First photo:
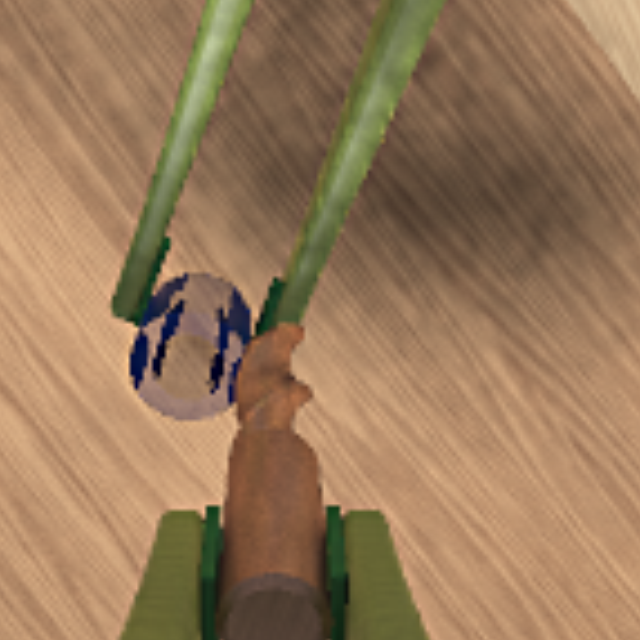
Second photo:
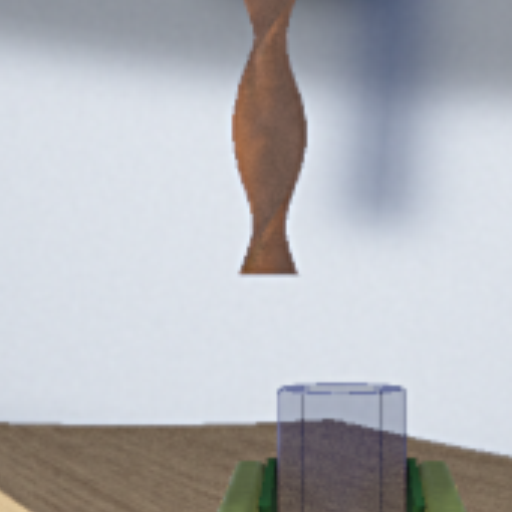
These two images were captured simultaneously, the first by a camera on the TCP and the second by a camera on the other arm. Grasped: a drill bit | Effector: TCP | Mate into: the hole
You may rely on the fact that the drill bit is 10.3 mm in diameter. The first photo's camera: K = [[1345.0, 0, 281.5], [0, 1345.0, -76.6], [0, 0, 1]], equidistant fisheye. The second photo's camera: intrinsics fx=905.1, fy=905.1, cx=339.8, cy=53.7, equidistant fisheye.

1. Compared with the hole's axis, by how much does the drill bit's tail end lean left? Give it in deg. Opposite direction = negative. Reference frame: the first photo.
-1

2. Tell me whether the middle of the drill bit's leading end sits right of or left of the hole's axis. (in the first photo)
right

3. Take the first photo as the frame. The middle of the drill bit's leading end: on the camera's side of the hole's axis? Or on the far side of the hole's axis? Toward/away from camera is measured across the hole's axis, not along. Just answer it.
camera's side

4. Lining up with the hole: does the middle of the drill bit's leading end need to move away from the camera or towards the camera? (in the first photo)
away
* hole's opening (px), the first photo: (188, 367)
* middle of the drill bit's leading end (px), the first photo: (273, 344)
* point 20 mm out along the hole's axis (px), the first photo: (177, 412)
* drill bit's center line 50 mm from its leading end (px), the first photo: (273, 480)
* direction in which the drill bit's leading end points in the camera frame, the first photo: [-0.01, 0.00, 1.00]
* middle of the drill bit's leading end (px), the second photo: (269, 275)
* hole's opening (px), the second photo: (341, 388)
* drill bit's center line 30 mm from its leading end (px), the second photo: (270, 54)
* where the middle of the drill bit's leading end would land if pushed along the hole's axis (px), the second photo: (268, 397)
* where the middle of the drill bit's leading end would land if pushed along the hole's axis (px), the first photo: (275, 311)

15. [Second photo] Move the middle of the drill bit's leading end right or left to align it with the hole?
right

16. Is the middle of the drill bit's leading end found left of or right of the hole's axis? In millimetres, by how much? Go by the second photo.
left, 10.0 mm

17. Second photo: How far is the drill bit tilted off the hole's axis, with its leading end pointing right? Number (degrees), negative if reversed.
1
